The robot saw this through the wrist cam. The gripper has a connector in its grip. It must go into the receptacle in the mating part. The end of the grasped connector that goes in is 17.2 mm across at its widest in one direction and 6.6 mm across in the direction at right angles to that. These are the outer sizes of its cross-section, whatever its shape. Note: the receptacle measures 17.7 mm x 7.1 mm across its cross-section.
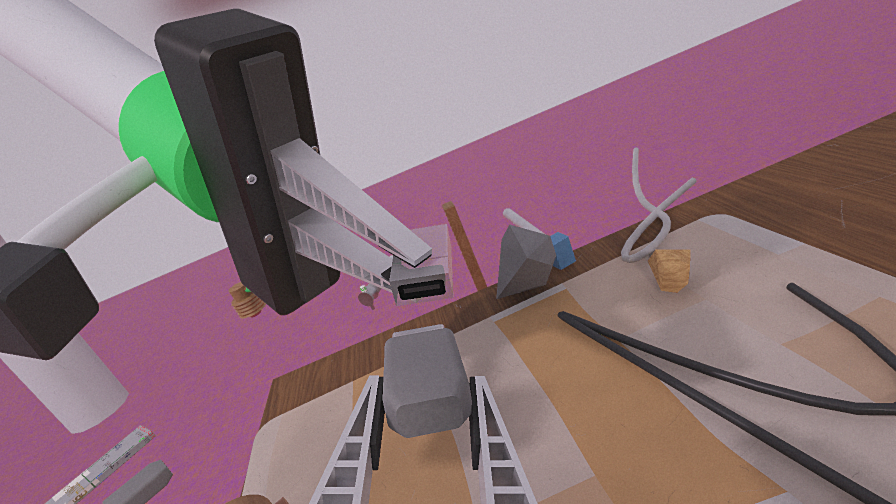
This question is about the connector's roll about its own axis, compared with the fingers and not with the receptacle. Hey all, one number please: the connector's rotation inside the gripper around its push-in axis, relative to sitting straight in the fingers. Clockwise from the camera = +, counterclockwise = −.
-9.3°
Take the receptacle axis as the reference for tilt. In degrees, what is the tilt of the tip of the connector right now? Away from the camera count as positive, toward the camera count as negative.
+19.0°
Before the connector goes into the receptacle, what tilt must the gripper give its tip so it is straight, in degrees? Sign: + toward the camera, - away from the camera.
+19.0°
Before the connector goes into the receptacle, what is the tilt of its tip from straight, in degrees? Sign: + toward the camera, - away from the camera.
-19.0°
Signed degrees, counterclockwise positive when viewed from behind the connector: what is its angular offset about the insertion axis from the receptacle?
-2.3
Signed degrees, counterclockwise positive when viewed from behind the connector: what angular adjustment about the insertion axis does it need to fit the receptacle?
+2.3
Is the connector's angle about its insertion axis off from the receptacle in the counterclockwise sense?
No.
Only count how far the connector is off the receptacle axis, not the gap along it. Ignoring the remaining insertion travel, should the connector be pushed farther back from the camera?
Yes.
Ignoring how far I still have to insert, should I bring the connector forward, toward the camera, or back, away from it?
I should bring it back.
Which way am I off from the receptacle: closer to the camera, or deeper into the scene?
Closer to the camera.
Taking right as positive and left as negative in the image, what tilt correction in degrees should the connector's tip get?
4.1°
